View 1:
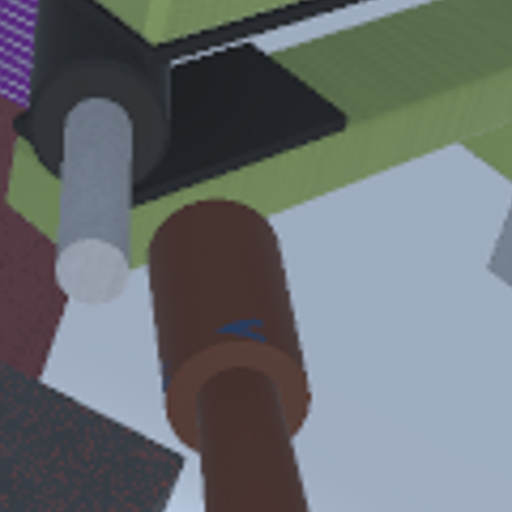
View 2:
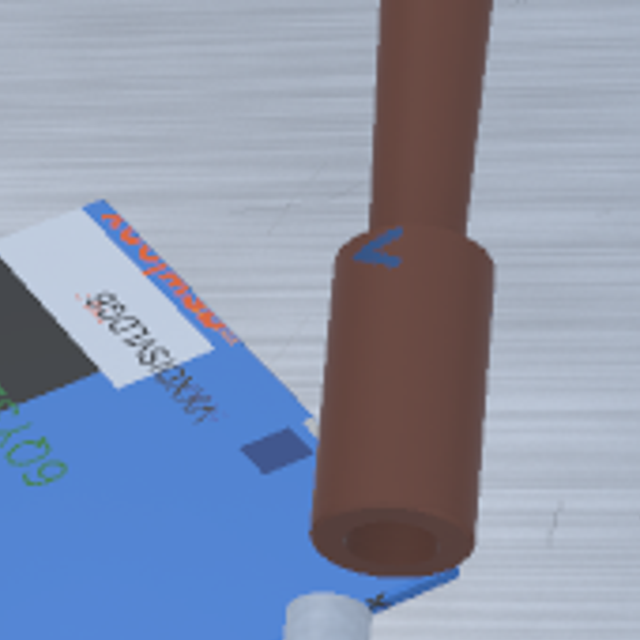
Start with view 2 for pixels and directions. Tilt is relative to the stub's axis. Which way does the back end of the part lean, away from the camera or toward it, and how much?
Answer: Toward the camera, 4 degrees.

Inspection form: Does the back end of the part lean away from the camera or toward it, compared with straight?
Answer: The back end leans 4° toward the camera.

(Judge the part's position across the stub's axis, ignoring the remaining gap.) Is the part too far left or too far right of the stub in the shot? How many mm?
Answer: Right, 3.9 mm

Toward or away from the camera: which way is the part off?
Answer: Toward the camera

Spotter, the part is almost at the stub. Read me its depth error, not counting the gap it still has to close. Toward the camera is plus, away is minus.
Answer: +9.9 mm

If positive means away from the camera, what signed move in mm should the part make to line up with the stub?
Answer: +9.9 mm
